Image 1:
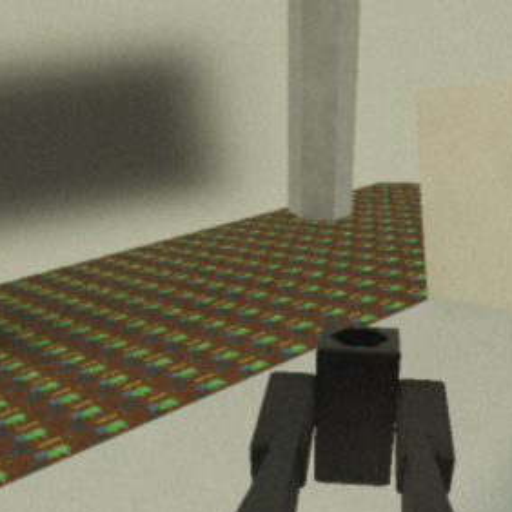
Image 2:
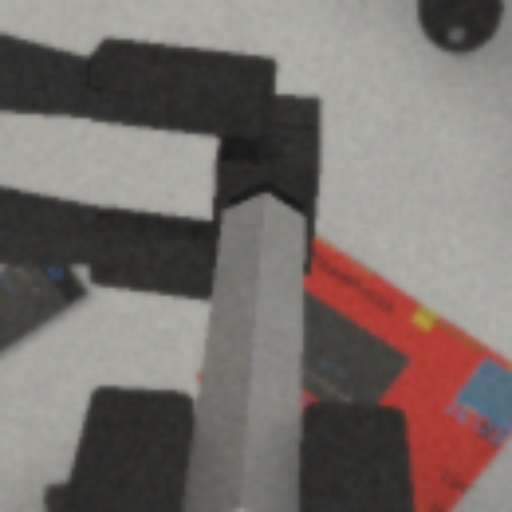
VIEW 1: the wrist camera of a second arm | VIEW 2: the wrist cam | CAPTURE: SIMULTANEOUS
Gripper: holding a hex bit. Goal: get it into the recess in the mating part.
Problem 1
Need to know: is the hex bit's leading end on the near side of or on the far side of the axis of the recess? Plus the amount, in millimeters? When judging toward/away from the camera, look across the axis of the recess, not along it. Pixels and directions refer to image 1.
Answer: 0 mm
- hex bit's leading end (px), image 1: (319, 215)
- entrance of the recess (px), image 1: (359, 337)
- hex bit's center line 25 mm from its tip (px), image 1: (323, 22)
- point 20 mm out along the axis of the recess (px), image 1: (366, 211)
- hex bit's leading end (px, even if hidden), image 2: (263, 233)
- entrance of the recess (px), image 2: (263, 221)
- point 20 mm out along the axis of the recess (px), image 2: (257, 299)
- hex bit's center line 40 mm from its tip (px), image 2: (246, 442)
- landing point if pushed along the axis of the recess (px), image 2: (268, 163)
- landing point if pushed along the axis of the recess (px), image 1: (317, 334)
